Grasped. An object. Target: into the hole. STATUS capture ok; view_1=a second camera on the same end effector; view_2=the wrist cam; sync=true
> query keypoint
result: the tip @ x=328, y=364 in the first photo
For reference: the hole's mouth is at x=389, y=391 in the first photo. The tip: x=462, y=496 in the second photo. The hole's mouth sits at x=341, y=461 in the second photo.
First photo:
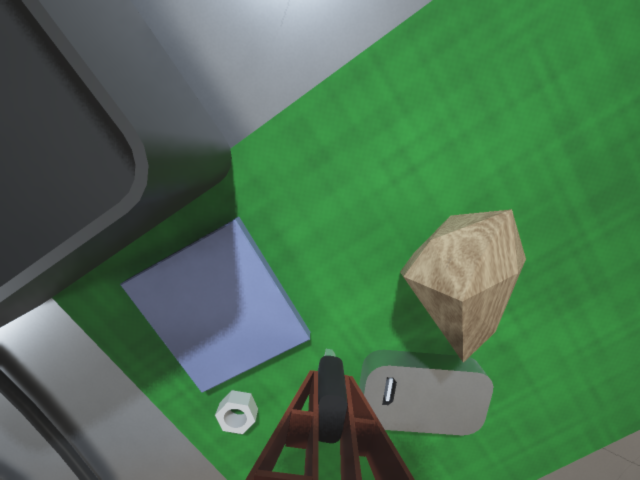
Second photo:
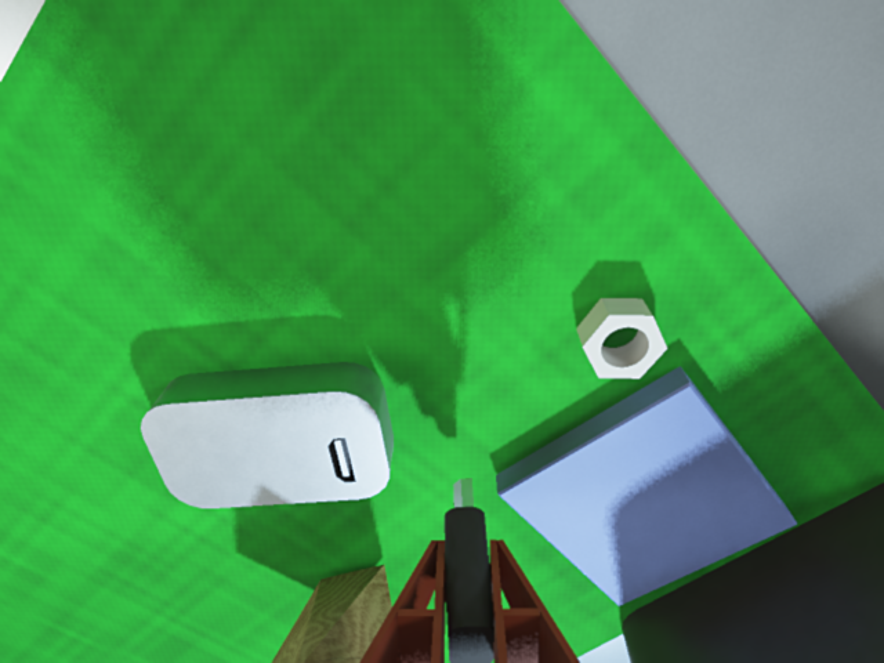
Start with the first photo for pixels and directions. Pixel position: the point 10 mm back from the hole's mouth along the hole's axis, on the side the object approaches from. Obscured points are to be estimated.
x=394, y=407
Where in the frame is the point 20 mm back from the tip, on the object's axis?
x=329, y=391
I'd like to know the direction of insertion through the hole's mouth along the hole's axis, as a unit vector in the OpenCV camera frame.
[-0.01, -0.27, 0.96]
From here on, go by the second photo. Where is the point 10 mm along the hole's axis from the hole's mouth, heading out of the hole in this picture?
x=333, y=491
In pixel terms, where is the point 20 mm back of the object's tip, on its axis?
x=467, y=571
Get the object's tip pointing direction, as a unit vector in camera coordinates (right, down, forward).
[-0.03, -0.60, 0.80]
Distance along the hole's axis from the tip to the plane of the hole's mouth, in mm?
2 mm
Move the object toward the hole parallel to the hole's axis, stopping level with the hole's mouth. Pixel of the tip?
x=462, y=490
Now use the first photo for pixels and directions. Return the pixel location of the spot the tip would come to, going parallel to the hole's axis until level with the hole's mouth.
x=328, y=362
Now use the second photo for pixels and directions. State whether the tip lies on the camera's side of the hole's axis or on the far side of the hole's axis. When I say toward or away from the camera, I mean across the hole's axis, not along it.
far side
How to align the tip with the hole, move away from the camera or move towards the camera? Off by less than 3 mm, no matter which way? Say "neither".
towards
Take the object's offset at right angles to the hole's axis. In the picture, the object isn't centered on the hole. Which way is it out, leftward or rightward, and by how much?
Rightward, 30 mm
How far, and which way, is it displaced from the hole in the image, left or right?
30 mm right
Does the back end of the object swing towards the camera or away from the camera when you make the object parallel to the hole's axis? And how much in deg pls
6° towards
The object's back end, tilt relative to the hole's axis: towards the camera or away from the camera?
away
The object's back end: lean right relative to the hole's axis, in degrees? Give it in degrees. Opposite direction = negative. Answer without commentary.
3
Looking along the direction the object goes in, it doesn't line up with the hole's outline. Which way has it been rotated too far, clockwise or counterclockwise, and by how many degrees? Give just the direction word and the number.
clockwise 4
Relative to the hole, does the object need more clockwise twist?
No.
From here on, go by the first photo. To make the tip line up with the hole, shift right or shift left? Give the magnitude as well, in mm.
24 mm right
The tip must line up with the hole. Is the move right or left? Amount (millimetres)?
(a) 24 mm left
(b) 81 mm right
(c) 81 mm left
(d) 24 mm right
d
